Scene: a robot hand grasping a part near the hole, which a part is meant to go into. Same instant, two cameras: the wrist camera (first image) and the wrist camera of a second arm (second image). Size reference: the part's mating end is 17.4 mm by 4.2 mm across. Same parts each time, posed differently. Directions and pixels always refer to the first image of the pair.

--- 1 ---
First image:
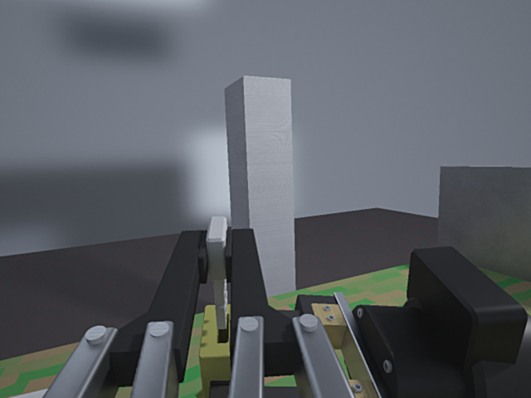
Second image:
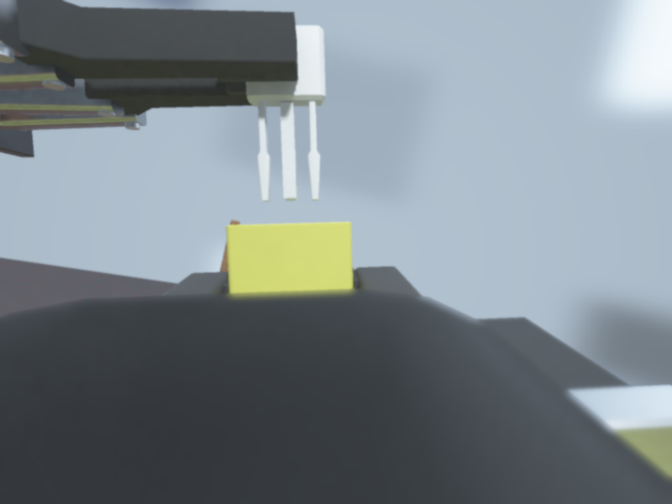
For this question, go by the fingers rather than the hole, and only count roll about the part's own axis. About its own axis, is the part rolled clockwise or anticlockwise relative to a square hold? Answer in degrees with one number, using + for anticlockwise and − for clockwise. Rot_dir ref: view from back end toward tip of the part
0
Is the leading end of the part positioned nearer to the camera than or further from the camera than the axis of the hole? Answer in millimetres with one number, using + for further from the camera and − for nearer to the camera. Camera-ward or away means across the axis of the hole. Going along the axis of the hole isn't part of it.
0.0
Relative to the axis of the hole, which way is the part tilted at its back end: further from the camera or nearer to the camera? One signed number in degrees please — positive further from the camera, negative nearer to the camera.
0

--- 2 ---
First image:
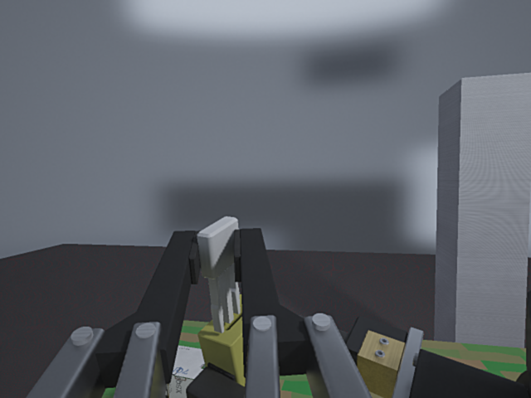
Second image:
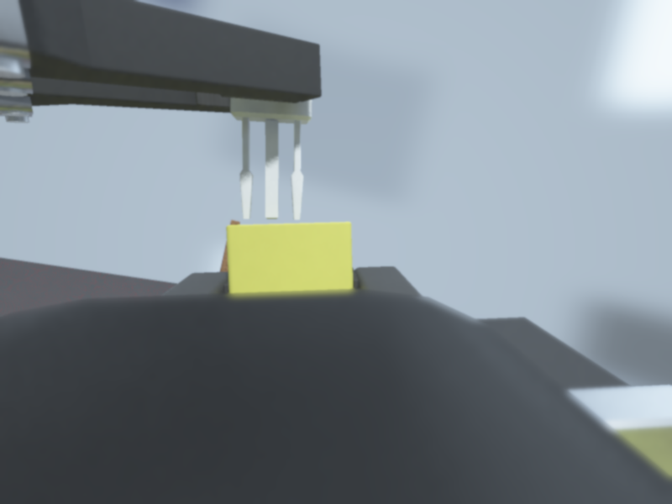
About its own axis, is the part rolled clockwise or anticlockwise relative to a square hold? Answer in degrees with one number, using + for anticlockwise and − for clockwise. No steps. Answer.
-31
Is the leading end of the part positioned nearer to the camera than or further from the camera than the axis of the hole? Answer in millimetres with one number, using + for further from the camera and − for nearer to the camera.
-3.9

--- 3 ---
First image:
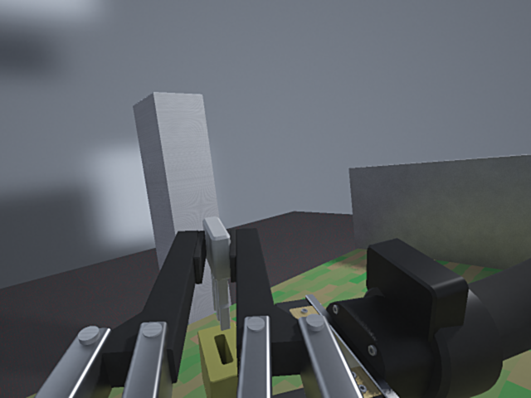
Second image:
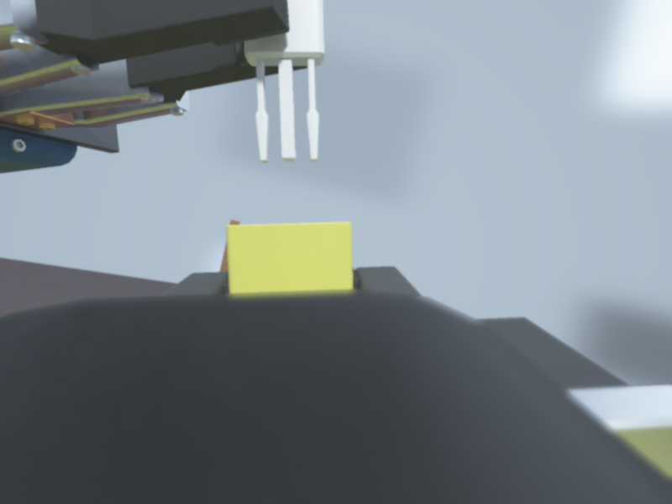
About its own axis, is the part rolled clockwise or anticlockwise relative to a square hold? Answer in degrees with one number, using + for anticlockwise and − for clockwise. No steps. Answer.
16
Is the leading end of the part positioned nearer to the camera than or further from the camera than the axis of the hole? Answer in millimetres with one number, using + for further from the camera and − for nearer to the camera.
0.1
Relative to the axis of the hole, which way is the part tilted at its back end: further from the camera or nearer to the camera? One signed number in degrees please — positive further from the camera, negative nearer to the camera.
0

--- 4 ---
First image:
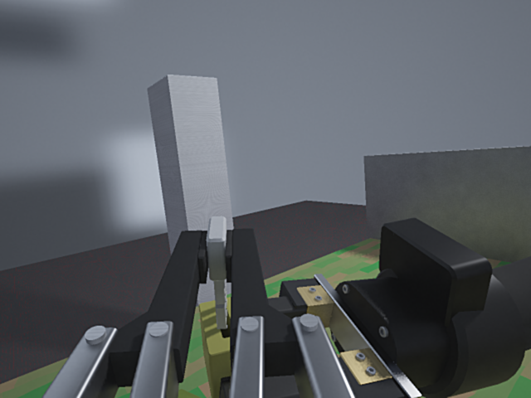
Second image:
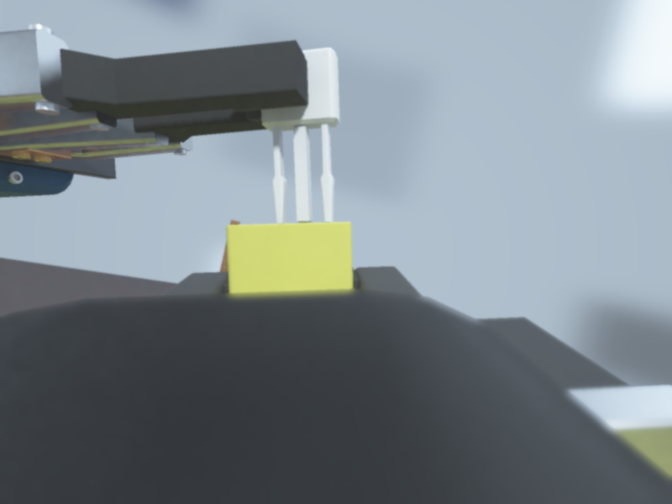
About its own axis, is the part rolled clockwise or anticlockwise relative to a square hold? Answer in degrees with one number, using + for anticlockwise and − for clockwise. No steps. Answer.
1
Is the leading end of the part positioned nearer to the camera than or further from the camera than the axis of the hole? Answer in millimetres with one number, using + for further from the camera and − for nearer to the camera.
3.7
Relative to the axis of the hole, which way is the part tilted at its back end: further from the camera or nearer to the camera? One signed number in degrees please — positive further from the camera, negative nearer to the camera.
0

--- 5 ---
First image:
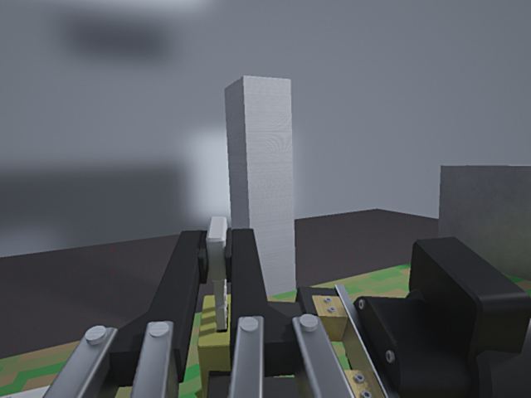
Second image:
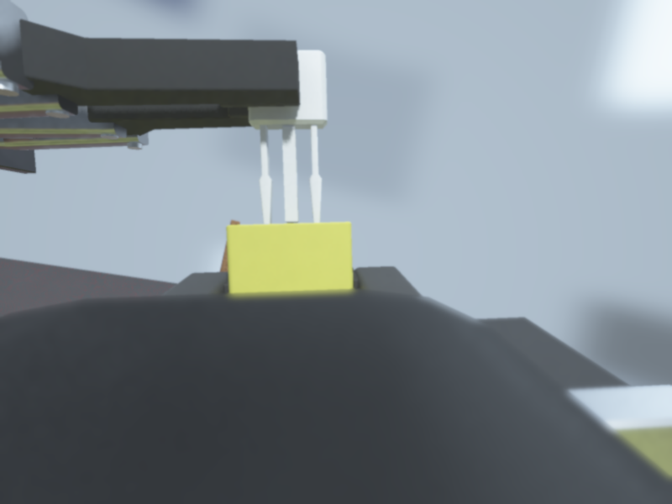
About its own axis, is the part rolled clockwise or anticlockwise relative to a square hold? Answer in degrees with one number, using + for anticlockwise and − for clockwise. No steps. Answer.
0
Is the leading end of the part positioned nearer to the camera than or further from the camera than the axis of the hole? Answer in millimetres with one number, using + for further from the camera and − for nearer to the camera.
0.2
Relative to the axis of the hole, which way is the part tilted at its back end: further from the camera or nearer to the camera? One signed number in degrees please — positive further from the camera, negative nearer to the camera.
0

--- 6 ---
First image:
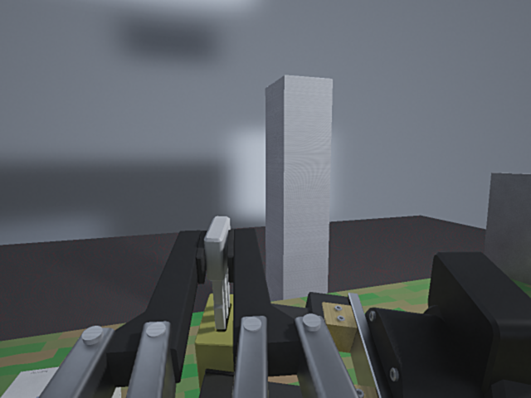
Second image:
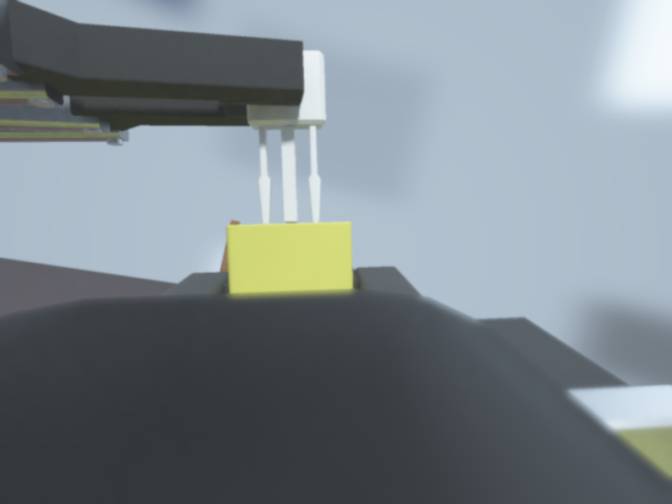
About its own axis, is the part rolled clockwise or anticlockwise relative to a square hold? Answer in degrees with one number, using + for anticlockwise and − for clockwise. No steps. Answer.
-7
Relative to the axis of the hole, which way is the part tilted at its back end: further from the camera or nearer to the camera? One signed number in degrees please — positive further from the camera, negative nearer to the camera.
0
